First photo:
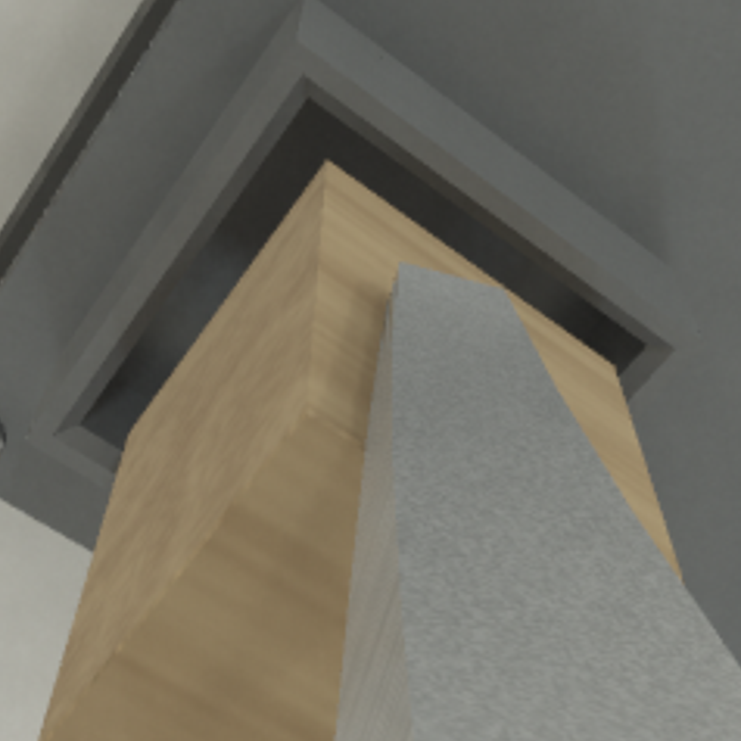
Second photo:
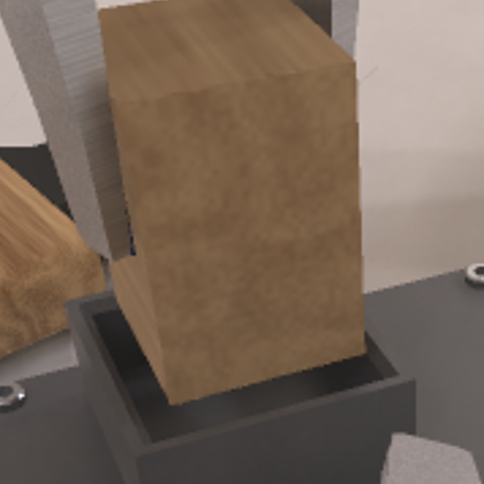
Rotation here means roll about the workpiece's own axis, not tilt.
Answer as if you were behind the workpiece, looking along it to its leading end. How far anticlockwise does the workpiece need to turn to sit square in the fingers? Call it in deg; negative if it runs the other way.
+21
